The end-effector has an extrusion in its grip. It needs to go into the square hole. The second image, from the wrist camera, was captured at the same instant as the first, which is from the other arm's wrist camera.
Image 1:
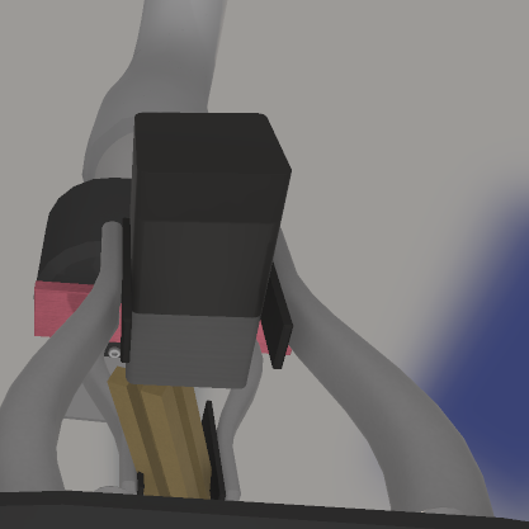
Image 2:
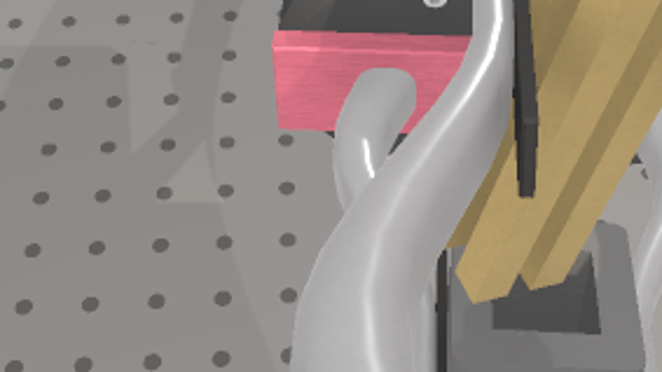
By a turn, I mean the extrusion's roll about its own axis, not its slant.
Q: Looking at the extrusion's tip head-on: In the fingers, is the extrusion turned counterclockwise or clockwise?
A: clockwise

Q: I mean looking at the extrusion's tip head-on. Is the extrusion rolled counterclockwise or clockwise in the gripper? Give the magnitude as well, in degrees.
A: 27.6 degrees clockwise

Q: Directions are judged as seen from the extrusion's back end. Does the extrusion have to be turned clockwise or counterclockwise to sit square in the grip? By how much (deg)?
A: 27.6 degrees clockwise

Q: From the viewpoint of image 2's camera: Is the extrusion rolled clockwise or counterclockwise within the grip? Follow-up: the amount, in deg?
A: 27.6 degrees counterclockwise

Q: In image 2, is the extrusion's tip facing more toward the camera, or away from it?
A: away
